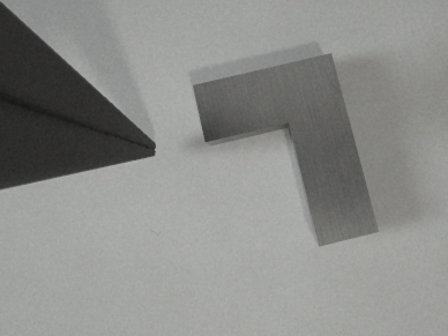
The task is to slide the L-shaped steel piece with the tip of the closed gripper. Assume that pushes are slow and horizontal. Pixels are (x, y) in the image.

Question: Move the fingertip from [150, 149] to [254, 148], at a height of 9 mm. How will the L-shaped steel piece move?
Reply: It slides along with almost no turn.
